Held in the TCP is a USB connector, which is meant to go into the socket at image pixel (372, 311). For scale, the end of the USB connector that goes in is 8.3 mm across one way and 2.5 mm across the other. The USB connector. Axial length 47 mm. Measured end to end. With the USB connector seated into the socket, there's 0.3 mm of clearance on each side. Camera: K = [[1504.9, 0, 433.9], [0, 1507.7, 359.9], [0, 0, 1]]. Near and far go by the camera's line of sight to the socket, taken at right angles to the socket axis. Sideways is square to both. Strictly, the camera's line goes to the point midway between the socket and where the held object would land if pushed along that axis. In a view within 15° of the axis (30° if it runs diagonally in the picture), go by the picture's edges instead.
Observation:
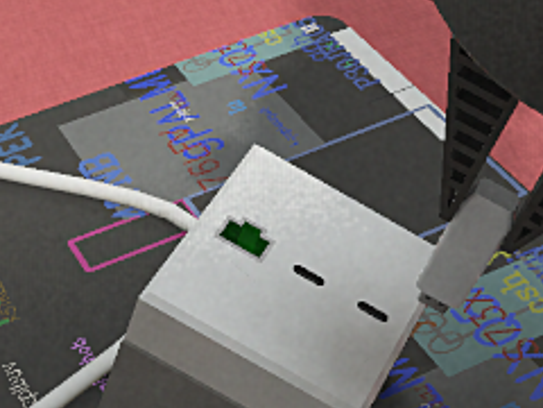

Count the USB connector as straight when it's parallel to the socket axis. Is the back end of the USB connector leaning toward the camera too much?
Yes
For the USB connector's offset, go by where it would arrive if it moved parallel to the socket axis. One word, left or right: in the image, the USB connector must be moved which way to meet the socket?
left
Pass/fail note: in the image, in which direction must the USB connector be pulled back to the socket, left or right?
Left
